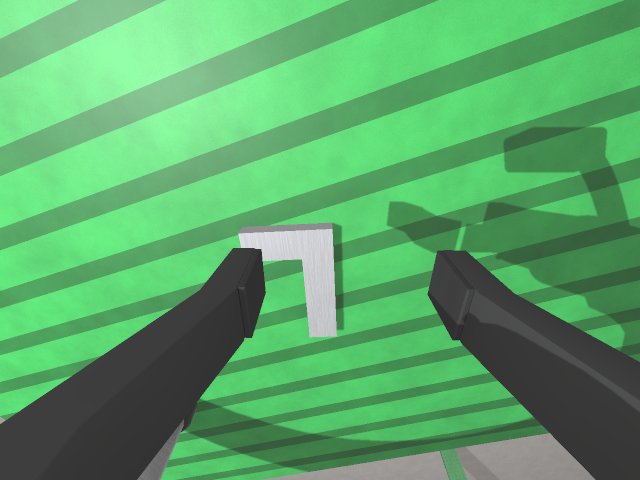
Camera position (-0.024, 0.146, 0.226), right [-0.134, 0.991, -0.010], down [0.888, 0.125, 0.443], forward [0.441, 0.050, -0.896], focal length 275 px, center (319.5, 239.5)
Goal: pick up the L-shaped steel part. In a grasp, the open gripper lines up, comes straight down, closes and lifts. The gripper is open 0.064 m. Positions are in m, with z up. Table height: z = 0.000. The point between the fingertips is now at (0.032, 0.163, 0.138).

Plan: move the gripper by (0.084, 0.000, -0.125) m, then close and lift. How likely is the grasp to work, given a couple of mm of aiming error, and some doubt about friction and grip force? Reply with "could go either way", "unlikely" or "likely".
could go either way

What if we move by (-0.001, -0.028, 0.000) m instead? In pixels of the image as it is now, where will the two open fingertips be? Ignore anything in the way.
(190, 259) and (361, 261)

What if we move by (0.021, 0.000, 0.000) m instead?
(260, 314) and (414, 315)

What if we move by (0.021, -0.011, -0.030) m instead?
(253, 271) and (377, 272)

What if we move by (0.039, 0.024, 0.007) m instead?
(313, 364) and (463, 366)

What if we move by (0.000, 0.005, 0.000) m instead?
(276, 272) and (443, 274)

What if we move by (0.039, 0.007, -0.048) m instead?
(288, 283) and (394, 284)

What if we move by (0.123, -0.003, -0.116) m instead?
(278, 312) and (345, 313)

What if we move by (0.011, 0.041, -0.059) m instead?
(350, 240) and (457, 241)
